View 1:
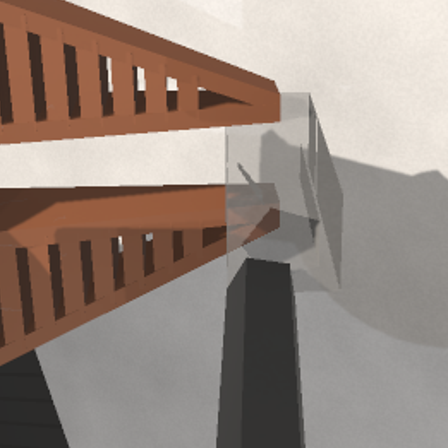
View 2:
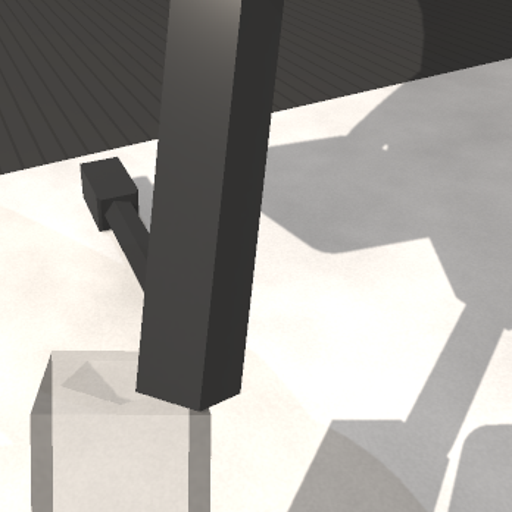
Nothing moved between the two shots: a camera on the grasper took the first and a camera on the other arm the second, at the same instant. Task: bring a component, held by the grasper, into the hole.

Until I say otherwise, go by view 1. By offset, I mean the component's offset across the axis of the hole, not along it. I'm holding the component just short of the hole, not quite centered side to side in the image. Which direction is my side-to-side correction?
Rightward.
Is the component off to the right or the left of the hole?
It's off to the left.
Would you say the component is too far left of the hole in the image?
Yes
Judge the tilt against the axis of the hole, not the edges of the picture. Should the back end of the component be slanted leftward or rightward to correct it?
It should be slanted rightward.
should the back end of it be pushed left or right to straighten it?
right
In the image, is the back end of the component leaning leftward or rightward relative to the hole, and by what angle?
Leftward, 3.0°
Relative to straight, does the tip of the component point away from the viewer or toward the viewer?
toward
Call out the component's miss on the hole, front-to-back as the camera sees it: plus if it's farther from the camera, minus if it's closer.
+5.5 mm
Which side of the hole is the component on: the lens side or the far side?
the far side
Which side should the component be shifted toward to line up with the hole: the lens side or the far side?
the lens side
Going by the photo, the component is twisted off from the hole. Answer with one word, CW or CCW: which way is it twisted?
CCW
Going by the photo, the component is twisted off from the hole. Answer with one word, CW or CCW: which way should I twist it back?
CW
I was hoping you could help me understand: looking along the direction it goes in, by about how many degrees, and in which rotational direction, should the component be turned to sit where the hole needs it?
8.2° clockwise
